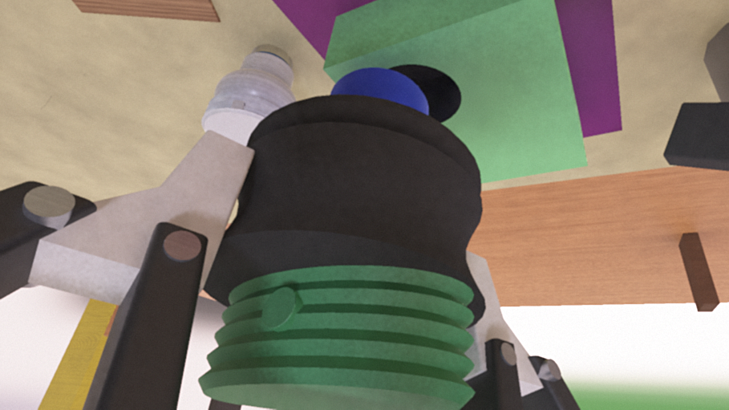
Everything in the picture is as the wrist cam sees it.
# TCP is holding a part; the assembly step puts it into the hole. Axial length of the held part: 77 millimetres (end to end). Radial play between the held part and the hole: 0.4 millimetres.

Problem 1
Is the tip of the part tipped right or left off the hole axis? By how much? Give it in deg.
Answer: Right, 1 deg
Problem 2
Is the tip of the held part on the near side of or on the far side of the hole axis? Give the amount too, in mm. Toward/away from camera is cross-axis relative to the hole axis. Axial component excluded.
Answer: Near side, 6 mm
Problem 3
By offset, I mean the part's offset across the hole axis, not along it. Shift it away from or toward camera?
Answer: Away
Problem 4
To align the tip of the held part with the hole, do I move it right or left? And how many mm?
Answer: Right, 10 mm
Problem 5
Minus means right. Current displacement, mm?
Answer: 10 mm
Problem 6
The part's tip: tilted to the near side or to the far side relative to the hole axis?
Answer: Far side
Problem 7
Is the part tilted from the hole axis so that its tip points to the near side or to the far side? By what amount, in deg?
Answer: Far side, 7 deg
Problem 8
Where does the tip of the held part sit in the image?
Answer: (379, 105)
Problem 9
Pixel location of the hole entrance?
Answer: (414, 98)
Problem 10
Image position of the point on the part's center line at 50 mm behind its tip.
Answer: (349, 262)
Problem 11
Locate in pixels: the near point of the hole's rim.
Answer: (420, 64)
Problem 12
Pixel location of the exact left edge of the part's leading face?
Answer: (333, 99)
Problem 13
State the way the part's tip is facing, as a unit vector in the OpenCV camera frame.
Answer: [0.08, -0.78, 0.62]
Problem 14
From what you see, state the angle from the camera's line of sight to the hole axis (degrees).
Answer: 49 deg
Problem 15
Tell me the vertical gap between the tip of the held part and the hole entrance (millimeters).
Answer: 10 mm
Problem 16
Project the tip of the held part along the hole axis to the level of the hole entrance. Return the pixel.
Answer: (383, 81)
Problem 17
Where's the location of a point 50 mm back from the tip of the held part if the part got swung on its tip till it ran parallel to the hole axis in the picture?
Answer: (355, 273)
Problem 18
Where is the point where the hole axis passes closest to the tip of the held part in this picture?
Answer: (412, 122)
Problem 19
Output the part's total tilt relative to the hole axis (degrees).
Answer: 7 deg
